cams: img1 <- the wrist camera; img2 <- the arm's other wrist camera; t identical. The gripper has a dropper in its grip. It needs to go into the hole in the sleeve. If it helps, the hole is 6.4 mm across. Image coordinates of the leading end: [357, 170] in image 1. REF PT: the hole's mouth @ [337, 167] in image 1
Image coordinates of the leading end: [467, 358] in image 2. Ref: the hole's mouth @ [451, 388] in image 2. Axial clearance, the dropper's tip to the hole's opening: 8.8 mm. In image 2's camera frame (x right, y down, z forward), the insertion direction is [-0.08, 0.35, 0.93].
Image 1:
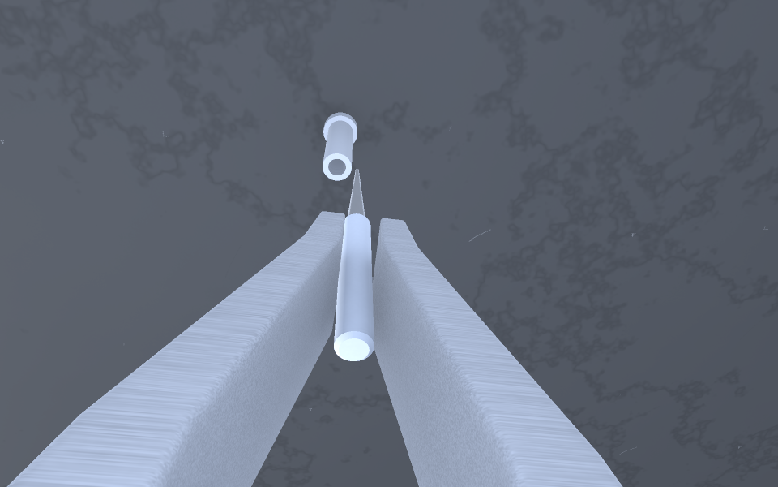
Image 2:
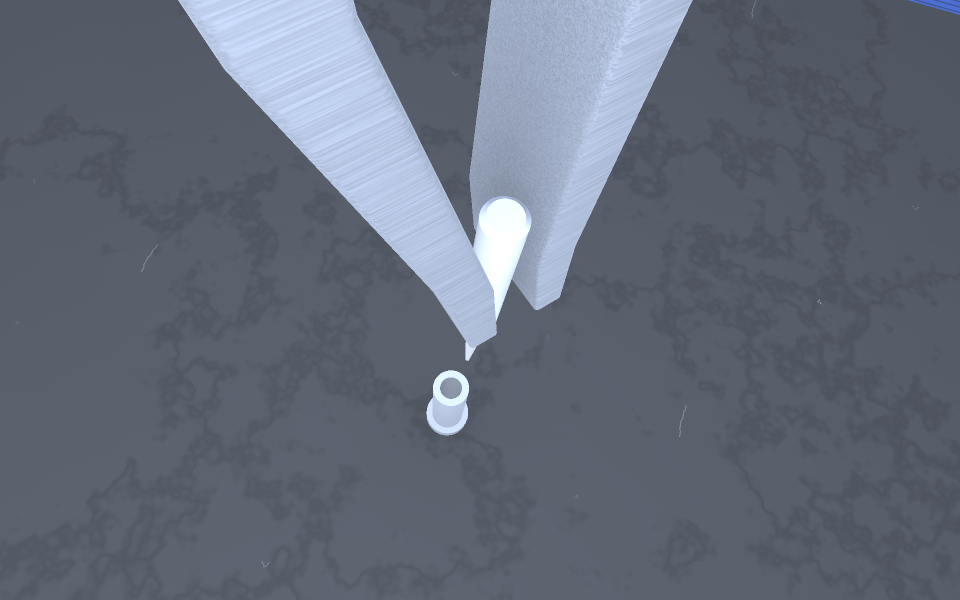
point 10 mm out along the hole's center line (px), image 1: [336, 178]
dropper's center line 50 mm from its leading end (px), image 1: [355, 247]
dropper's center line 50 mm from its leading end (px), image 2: [483, 299]
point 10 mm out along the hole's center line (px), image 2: [452, 380]
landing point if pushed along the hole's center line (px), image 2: [465, 366]
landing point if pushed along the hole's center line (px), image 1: [357, 160]
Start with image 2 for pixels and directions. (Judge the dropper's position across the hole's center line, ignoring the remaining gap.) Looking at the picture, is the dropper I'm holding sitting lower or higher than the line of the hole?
higher
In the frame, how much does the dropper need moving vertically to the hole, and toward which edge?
6 mm, toward the bottom edge
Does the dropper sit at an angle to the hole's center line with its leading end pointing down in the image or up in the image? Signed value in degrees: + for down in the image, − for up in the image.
-1
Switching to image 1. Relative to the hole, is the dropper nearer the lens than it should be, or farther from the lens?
Nearer
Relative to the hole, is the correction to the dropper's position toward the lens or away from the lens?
Away from the lens
